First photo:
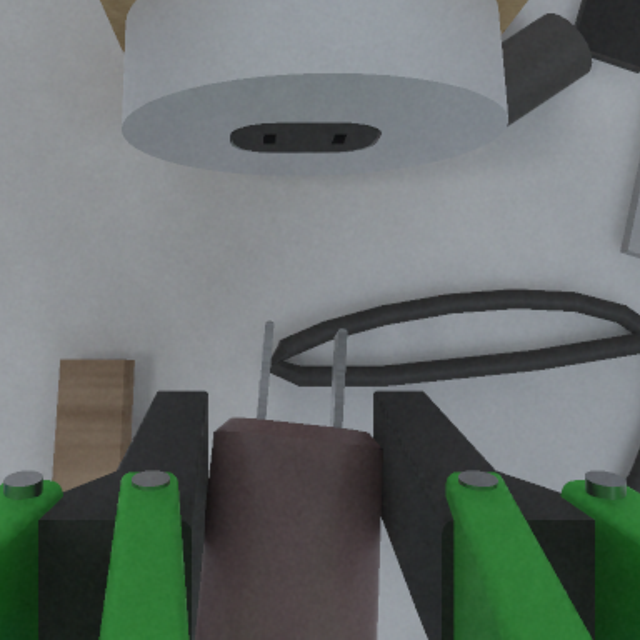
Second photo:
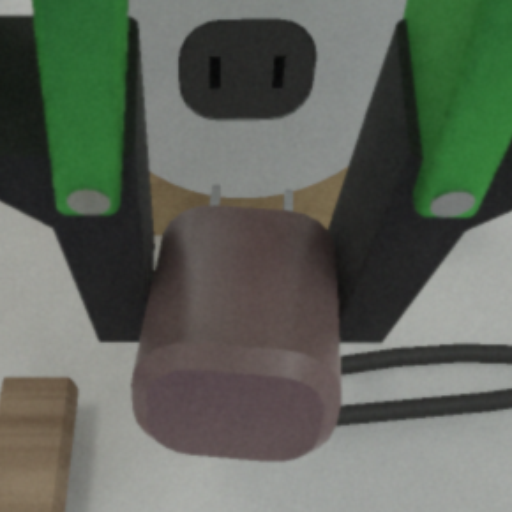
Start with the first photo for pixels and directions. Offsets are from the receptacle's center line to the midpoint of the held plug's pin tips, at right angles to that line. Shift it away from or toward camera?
Toward
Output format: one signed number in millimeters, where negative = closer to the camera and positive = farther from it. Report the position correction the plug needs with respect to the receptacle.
-3.7
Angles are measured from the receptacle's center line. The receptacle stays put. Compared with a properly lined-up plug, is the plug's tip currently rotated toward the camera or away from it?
The tip is rotated 9° away from the camera.
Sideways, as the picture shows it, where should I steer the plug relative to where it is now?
Further right
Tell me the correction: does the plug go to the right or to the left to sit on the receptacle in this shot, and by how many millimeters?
To the right, 0.6 millimeters
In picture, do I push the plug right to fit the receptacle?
Yes
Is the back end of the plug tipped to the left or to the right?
left
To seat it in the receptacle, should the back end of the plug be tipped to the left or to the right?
right
